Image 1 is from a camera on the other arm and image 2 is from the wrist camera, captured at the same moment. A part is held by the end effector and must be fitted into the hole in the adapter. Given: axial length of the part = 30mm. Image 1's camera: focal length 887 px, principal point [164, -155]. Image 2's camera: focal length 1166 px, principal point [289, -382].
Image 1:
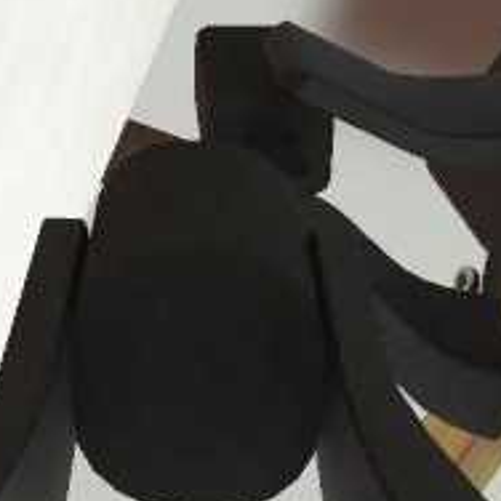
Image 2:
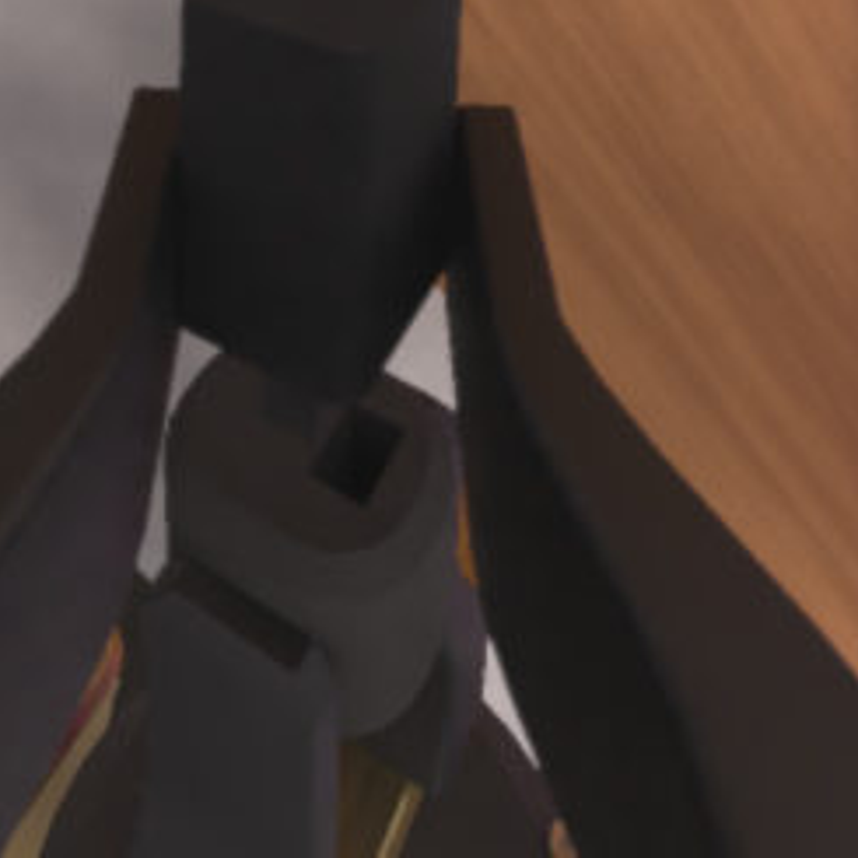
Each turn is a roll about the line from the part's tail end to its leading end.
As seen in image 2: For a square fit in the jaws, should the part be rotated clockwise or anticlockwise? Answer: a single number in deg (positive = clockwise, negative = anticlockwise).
-28
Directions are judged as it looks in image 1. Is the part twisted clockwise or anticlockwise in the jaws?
anticlockwise
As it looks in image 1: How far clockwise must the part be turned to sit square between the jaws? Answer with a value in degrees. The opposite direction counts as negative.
+28
